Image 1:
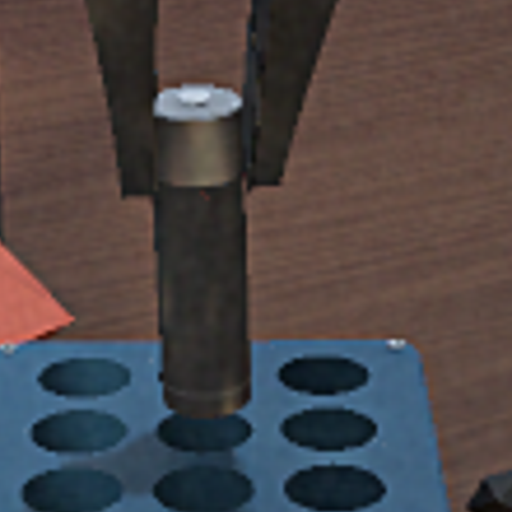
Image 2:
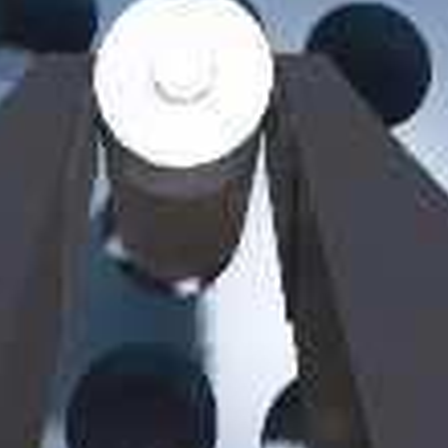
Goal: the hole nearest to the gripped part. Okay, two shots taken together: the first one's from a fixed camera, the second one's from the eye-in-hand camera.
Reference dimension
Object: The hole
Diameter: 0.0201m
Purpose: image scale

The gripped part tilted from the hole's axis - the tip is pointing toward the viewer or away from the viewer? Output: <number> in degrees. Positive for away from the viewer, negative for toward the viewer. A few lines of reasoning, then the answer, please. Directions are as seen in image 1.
If it were straight, the gripped part would be seen about 64° from end-on
It's seen about 62° from end-on
Its top leans 64 - 62 = 2° toward the viewer, so its tip points away from the viewer
=> +2
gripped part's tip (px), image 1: [207, 398]
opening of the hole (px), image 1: [204, 430]
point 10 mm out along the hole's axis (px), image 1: [203, 386]
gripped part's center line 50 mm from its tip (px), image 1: [197, 173]
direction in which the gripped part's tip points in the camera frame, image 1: [0.01, 0.90, 0.43]
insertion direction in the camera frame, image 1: [-0.02, 0.92, 0.39]
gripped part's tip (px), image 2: [180, 209]
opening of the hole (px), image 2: [173, 219]
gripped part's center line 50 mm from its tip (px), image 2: [183, 112]
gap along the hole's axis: 7.5 mm
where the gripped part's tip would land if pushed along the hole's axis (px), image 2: [178, 222]
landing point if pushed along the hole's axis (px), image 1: [207, 431]
